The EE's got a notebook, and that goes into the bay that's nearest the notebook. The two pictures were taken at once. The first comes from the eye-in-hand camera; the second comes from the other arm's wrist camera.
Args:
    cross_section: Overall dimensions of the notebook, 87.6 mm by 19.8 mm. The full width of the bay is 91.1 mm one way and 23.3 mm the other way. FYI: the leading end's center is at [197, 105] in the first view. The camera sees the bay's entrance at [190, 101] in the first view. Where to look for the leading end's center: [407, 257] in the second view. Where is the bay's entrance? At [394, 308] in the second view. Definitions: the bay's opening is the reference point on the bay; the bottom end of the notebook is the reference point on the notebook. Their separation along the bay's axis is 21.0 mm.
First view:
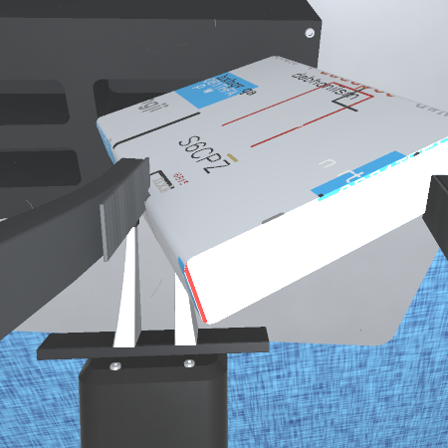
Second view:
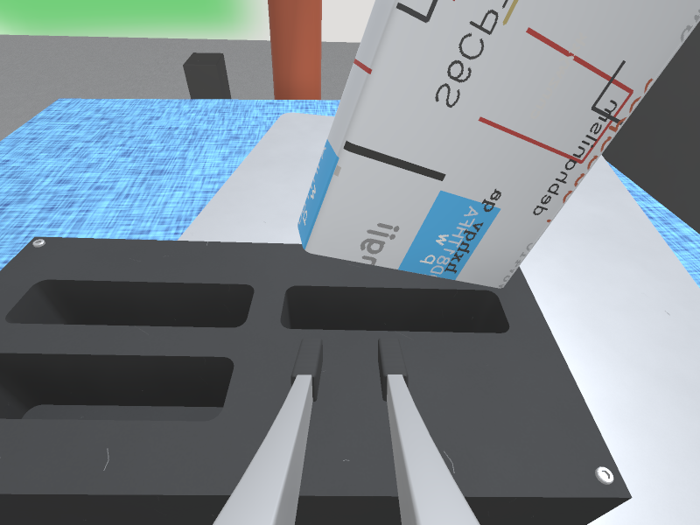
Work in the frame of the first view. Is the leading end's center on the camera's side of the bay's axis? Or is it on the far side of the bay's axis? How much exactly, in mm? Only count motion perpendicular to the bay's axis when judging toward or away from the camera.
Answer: Camera's side, 8 mm
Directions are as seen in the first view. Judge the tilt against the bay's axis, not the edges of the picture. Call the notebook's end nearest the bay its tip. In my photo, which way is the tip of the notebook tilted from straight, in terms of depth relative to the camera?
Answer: Away from the camera
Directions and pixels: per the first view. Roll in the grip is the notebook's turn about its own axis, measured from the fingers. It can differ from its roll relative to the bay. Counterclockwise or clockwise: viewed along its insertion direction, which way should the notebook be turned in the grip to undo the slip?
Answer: It should be turned clockwise in the grip.
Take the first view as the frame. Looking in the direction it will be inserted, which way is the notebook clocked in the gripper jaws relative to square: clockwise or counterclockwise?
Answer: Counterclockwise
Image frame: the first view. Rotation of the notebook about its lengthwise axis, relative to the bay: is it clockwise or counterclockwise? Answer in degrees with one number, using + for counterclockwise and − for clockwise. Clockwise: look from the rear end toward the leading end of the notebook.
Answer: 13
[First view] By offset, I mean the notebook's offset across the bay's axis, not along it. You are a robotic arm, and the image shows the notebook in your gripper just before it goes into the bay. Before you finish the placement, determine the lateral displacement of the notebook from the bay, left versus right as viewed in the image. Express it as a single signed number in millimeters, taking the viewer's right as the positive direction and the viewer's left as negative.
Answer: +3 mm
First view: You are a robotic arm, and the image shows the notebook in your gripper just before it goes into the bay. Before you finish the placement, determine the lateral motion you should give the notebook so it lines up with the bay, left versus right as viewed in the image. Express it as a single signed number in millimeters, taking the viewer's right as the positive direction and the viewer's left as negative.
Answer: -3 mm
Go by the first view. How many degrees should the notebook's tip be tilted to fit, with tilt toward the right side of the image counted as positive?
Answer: 19°
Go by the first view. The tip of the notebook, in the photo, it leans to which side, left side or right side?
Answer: left
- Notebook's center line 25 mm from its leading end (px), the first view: [218, 120]
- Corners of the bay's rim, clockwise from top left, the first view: [91, 79], [284, 78], [281, 121], [98, 123]
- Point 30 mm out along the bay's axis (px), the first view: [190, 129]
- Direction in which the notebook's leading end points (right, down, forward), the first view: [-0.44, -0.35, 0.83]
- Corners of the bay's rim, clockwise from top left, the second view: [286, 285], [495, 290], [512, 333], [278, 328]
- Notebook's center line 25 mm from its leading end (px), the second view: [438, 201]
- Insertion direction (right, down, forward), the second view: [-0.04, 0.74, 0.67]
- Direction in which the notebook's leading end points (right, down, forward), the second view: [-0.37, 0.79, 0.49]
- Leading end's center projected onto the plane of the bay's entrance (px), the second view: [401, 294]
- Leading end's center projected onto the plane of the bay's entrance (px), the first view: [197, 86]
